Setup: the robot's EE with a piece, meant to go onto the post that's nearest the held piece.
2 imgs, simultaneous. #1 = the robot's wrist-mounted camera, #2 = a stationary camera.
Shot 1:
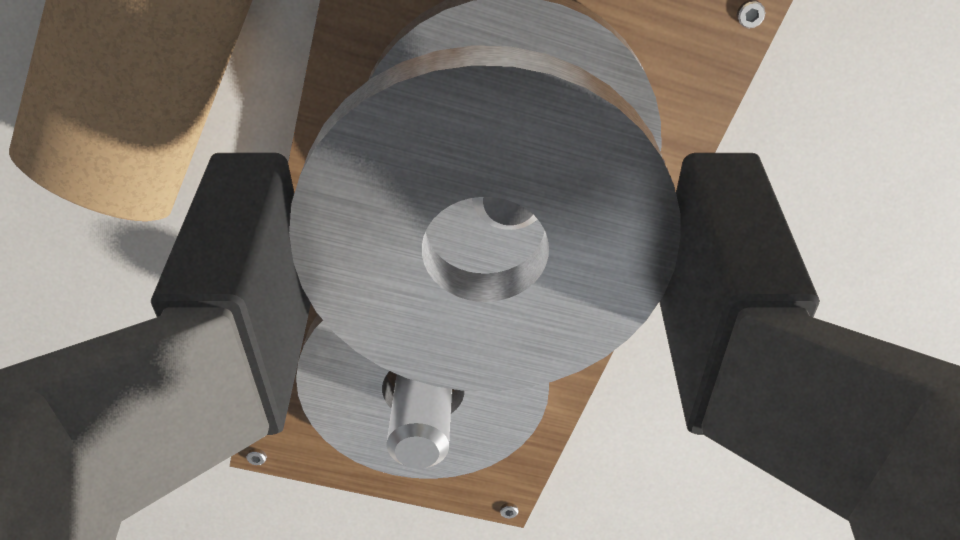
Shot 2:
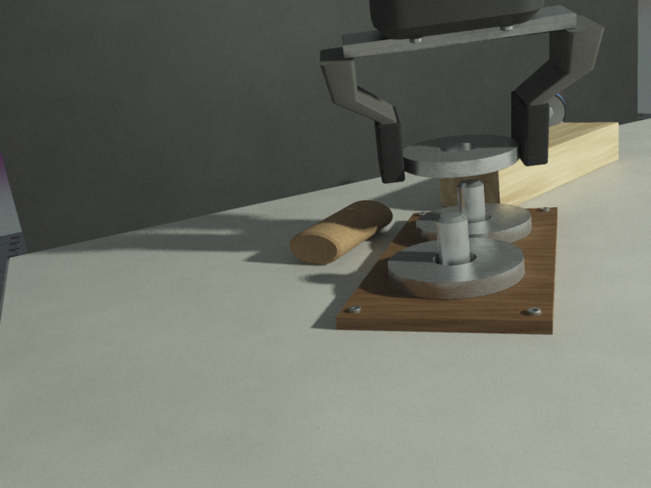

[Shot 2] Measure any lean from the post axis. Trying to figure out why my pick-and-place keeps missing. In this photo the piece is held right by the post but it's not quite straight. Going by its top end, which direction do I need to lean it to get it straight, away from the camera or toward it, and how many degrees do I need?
Away from the camera, 3°
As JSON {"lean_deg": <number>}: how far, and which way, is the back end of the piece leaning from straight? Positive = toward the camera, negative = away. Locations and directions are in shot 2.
{"lean_deg": 3}
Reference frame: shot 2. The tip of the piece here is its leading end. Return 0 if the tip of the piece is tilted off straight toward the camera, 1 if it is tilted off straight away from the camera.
1
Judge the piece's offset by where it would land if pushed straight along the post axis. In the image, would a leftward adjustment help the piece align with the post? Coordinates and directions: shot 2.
No
